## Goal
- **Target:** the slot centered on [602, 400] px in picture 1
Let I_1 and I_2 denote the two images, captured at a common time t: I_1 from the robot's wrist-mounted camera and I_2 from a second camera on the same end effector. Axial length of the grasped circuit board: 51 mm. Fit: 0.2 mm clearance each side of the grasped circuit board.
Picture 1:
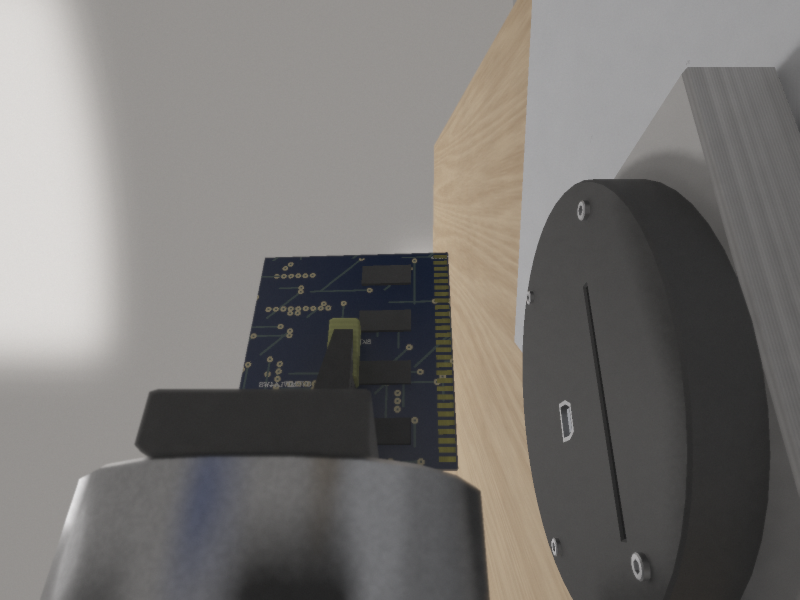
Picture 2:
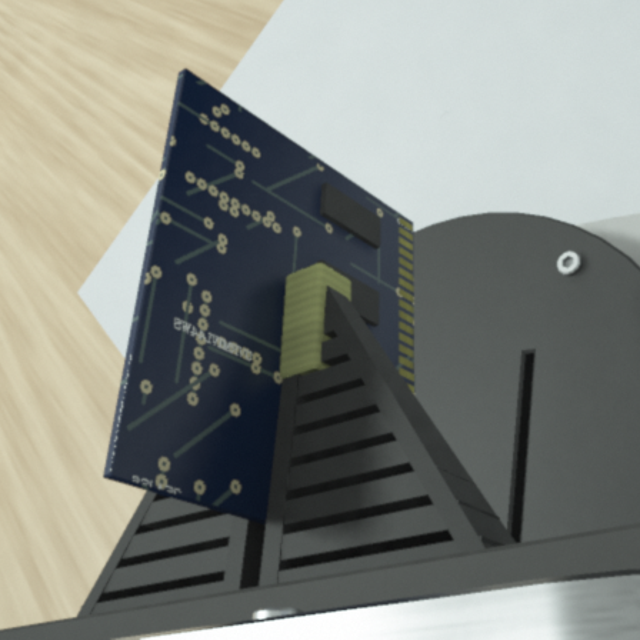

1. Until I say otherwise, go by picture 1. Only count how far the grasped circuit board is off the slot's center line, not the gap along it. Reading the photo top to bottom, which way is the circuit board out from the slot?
Toward the top
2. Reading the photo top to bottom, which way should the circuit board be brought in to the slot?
Toward the bottom
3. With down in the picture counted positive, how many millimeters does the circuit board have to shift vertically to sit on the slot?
12.2 mm
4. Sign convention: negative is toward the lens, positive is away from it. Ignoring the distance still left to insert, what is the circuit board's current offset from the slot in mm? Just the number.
3.8
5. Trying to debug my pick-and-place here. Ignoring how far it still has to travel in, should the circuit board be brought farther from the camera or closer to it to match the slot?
Closer
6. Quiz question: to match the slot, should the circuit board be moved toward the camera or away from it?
Toward it
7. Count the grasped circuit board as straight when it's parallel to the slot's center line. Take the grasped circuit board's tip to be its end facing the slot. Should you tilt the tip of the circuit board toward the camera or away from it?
away
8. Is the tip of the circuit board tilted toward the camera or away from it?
toward
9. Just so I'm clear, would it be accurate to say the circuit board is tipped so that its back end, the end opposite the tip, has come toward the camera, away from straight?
No
